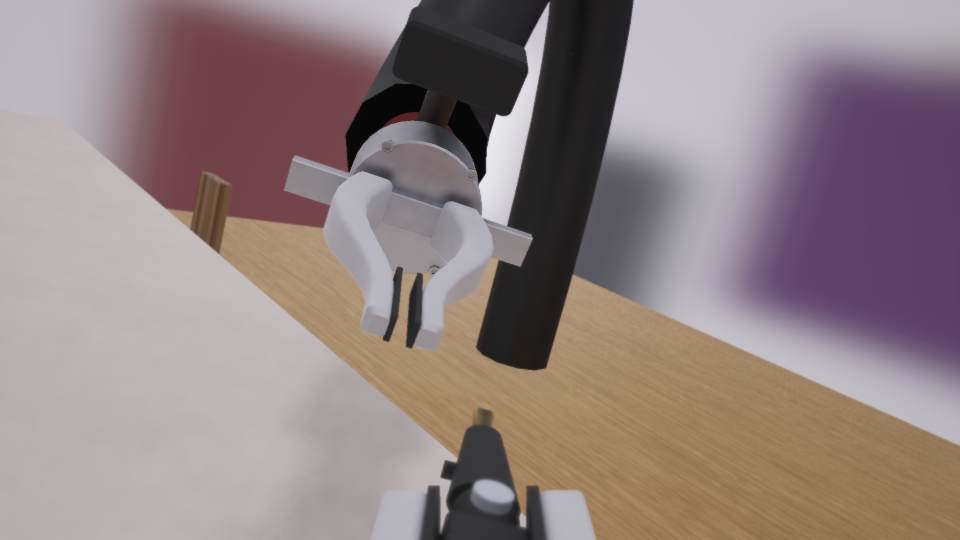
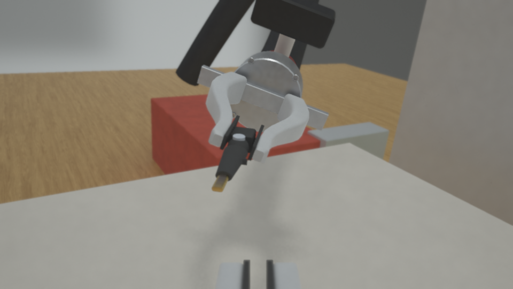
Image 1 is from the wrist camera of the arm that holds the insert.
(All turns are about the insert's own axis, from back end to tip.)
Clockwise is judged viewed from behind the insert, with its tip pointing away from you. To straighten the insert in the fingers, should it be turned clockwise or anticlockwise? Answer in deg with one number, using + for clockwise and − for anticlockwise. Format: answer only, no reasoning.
-15
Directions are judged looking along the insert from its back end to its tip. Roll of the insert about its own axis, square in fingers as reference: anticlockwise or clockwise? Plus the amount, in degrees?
clockwise, 15 degrees
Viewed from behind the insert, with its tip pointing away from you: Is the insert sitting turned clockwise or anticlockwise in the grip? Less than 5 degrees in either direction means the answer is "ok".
clockwise
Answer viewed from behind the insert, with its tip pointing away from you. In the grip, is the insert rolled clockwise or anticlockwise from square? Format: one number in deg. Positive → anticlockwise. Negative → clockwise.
-15
